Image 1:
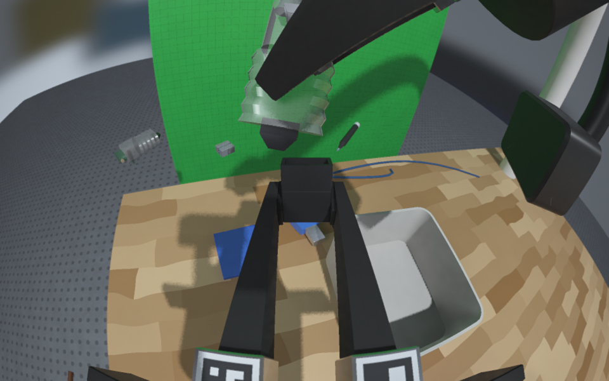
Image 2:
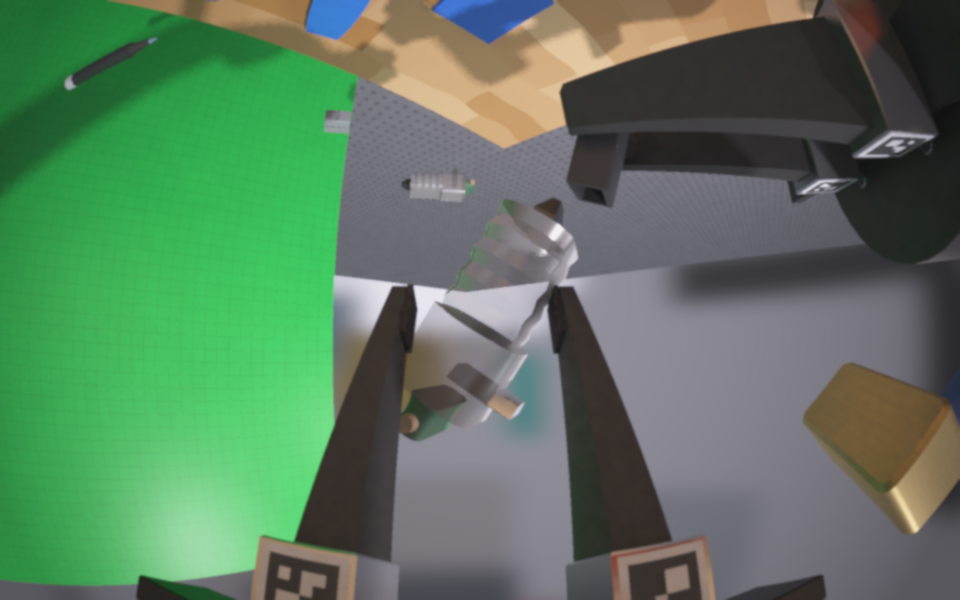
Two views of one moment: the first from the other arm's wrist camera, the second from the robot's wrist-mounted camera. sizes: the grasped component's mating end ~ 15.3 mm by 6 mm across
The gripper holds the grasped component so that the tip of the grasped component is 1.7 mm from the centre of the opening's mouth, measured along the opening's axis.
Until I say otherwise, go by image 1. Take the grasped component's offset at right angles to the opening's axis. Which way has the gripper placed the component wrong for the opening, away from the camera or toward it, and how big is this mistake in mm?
Away from the camera, 11.0 mm.
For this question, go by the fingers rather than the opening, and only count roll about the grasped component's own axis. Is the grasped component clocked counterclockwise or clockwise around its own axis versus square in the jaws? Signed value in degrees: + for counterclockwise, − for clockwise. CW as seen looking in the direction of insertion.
+20
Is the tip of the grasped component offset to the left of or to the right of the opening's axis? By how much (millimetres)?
Left, 11.7 mm
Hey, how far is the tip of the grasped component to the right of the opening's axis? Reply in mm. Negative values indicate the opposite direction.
-11.7
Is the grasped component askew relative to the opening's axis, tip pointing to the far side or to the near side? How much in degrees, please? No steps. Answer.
Near side, 13°
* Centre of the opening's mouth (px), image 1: (306, 161)
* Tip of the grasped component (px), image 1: (276, 149)
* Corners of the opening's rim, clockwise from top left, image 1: (285, 158), (327, 158), (328, 164), (284, 164)
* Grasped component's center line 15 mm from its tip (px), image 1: (282, 114)
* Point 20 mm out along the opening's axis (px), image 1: (306, 107)
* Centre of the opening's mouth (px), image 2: (591, 195)
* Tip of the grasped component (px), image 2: (558, 204)
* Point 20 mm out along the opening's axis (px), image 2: (570, 276)
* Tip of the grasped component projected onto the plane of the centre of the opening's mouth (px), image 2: (560, 198)
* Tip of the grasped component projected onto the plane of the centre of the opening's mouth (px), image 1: (276, 153)
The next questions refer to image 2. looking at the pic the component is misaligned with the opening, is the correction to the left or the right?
to the right
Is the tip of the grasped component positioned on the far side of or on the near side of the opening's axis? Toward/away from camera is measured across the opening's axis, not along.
Far side
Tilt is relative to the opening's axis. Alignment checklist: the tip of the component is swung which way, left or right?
right
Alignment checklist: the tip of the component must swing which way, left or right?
left
